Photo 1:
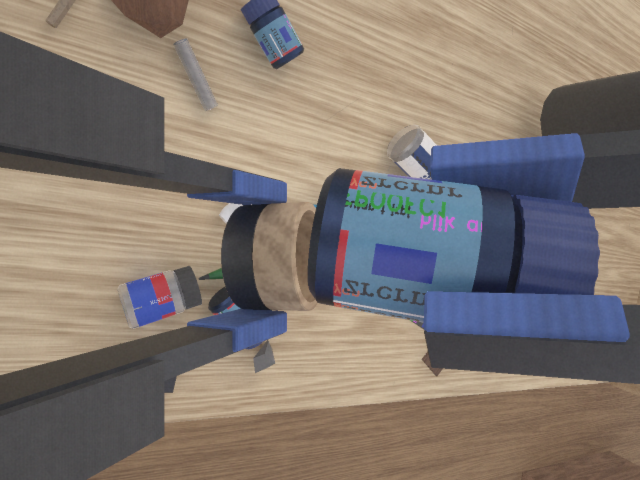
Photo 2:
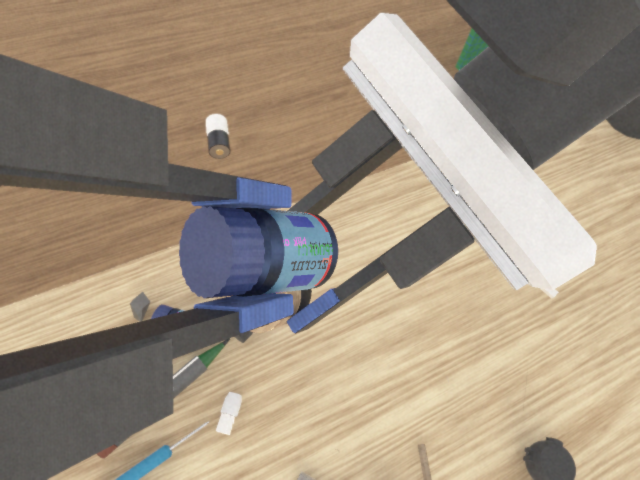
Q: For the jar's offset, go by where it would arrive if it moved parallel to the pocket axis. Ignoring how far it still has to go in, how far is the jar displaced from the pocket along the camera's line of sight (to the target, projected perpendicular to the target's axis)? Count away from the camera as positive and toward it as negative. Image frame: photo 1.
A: -47 mm
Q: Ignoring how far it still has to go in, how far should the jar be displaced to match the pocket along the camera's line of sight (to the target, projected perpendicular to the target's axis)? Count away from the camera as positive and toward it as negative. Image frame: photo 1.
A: +47 mm
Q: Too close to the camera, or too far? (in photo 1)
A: Too close.
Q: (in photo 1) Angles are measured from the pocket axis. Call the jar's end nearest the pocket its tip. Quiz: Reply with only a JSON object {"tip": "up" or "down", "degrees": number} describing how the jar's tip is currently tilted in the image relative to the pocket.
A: {"tip": "up", "degrees": 10}
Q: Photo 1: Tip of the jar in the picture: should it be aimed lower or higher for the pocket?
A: lower
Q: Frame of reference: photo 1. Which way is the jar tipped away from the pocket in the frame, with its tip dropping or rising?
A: rising
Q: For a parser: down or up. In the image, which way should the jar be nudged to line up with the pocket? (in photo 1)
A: down
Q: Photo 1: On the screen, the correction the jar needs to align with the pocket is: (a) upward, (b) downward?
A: (b) downward
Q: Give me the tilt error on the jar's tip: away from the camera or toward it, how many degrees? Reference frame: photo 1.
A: Toward the camera, 8°
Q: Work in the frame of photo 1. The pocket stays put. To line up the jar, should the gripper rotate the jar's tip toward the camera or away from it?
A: Rotate the tip 8° away from the camera.
